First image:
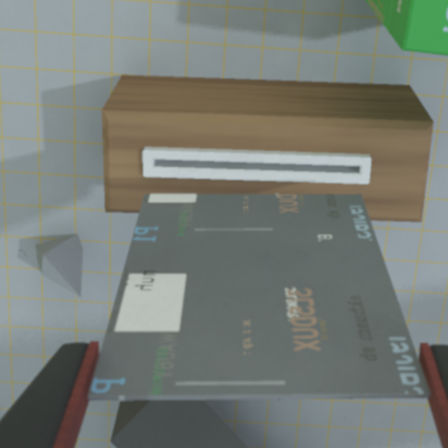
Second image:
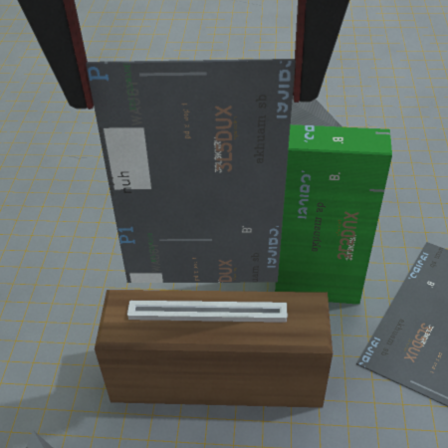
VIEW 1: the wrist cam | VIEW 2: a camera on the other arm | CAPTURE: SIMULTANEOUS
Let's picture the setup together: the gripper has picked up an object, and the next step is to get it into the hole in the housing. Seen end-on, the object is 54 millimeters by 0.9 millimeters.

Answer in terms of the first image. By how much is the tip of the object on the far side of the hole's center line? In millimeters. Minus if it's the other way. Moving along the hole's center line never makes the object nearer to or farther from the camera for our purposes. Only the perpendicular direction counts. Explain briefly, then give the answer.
The first image: leading end at [253, 195], hole at [257, 167]
The second image: leading end at [202, 282], hole at [207, 308]
Let g be the gap along the axis, d the offset away from the first image's camera, and s the offset to the right in the first image
s ≈ -1.0 mm
In the first image it looks 7.0 mm out along the axis: 0.34 g + 0.94 d + 0.01 s = 7.0
In the second image it looks 9.8 mm out along the axis: 0.63 g - 0.77 d - 0.05 s = 9.8
Solving: g = 17.1 mm, d = 1.3 mm
So: 1.3
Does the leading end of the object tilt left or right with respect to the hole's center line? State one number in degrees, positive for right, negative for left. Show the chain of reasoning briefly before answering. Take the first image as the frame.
Leading end at [253, 195]
50 mm back along its center line: [256, 290]
If it were straight, that would be at [252, 290]
The difference has a component of 3.3 px right
At about 5.1 px/mm, that's 3.3 / 5.1 = 0.6 mm
Its back end leans asin(0.6 / 50) = 1° that way, so its leading end points left
So: -1
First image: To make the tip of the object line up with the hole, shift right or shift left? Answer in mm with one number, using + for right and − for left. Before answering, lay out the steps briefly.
Leading end at [253, 195], hole at [257, 167]
Gap along the axis ≈ 17.0 mm
Pushed straight in, it lands at [253, 171]
Its miss has a component of 3.9 px left
Scale that way ≈ 3.75 px/mm
Offset = 3.9 / 3.75 = 1.0 mm
So: 1.0
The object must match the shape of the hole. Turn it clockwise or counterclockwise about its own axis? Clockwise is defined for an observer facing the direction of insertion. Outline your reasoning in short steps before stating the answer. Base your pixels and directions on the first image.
Across its leading end, its midline runs from [149, 195] to [355, 195]
Matched to the hole, that would run from [149, 192] to [355, 198]
So it's rolled about 2° counterclockwise
So: Clockwise
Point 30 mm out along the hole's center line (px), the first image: [257, 210]
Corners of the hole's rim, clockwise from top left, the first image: [153, 159], [359, 166], [359, 174], [153, 167]
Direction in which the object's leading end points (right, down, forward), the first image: [-0.02, -0.38, 0.93]
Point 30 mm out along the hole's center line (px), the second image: [203, 254]
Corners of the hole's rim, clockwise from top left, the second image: [136, 305], [279, 307], [279, 312], [135, 310]
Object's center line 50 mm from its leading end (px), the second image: [196, 171]
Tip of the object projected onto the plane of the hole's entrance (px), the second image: [204, 311]
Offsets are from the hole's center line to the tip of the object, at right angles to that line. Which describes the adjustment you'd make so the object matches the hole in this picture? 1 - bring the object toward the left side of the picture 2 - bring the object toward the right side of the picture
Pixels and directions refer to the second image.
2
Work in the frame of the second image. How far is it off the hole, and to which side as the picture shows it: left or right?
1.1 mm to the left
